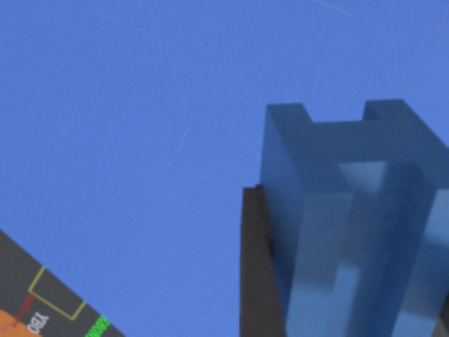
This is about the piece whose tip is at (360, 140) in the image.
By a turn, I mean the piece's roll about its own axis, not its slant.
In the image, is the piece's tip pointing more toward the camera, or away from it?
toward
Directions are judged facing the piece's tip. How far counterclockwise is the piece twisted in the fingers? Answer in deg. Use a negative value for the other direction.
4
